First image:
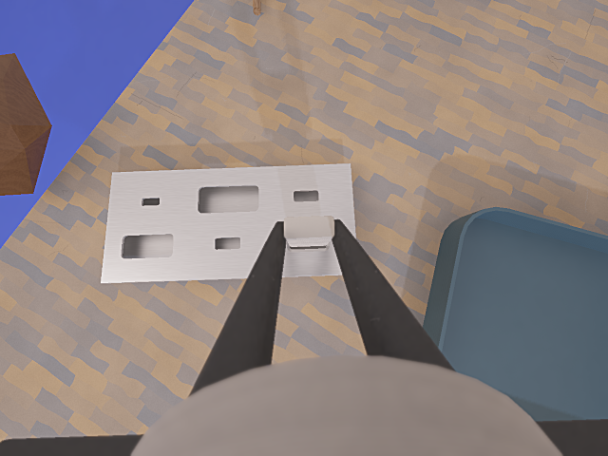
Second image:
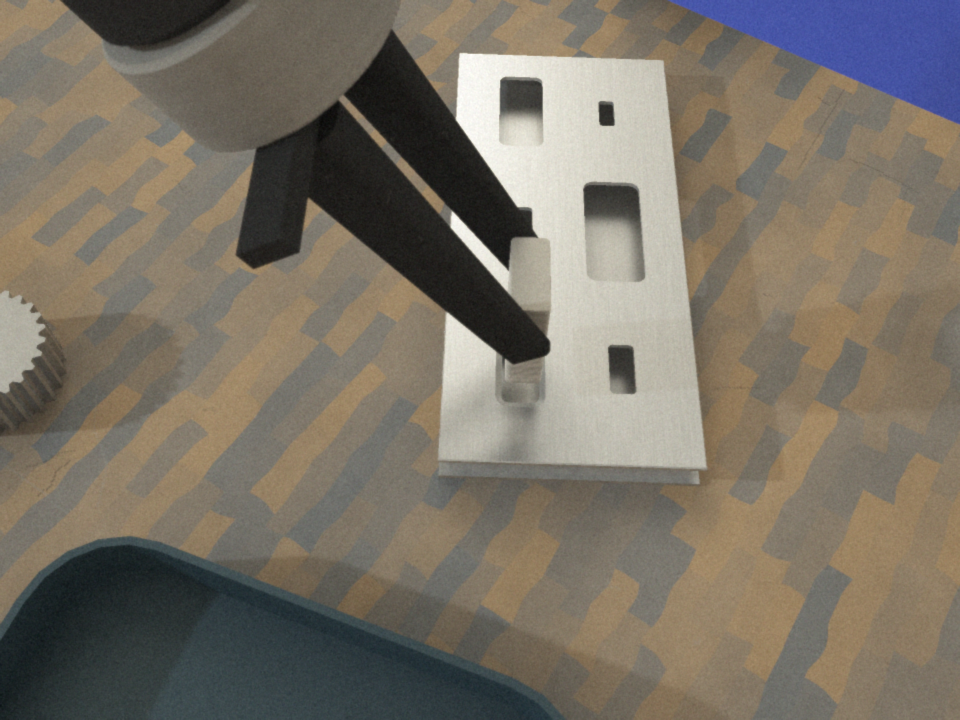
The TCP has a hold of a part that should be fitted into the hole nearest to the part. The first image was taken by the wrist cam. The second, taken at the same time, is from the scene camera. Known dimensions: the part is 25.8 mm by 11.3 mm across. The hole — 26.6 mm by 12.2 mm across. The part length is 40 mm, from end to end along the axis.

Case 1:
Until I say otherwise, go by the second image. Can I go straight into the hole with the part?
Yes. It's lined up and straight, so guide it straight in.
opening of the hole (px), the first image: [308, 240]
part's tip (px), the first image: [308, 238]
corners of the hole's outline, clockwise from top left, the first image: [289, 232], [326, 231], [326, 248], [289, 249]
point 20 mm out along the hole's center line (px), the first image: [308, 236]
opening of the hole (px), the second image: [520, 365]
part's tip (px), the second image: [523, 348]
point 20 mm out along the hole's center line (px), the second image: [524, 332]
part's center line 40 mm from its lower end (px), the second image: [530, 273]
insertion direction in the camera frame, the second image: [-0.02, 0.52, 0.85]
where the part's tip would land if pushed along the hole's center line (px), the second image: [520, 365]
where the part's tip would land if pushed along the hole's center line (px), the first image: [307, 240]
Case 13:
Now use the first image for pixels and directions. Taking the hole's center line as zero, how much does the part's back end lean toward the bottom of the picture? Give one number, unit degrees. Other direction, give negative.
0
